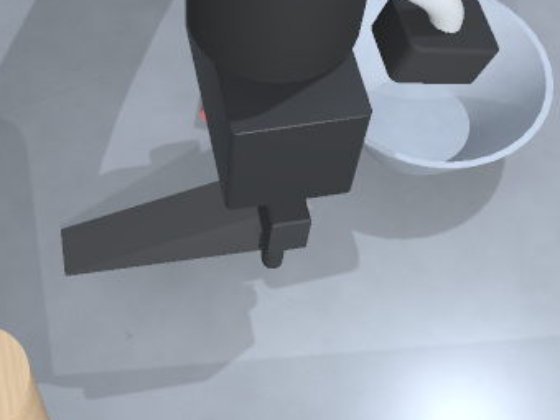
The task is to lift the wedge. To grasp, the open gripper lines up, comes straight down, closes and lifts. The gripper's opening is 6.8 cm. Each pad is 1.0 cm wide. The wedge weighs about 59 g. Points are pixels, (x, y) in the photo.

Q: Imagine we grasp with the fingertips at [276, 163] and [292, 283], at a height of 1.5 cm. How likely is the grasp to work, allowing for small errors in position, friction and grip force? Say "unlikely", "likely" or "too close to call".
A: likely
